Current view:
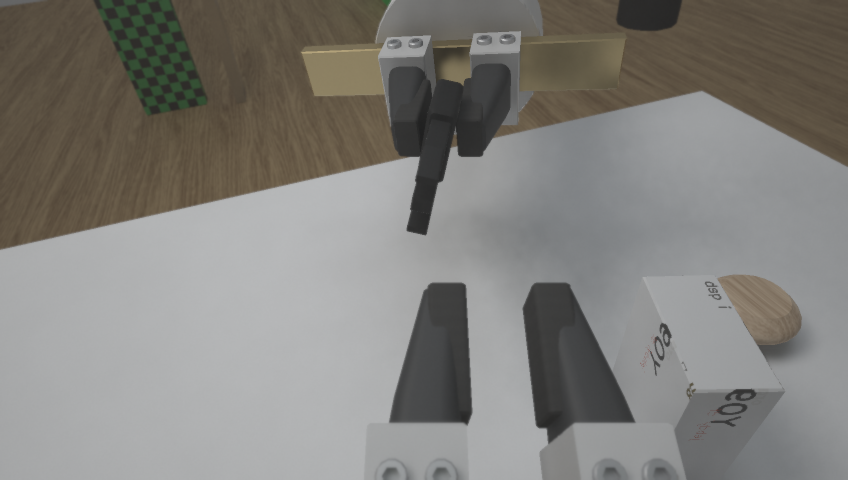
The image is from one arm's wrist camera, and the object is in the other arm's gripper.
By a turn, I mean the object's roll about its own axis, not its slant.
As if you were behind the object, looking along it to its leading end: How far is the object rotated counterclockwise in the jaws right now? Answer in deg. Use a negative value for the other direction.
15
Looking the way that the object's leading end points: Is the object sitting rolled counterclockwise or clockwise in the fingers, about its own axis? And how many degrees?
counterclockwise, 15°
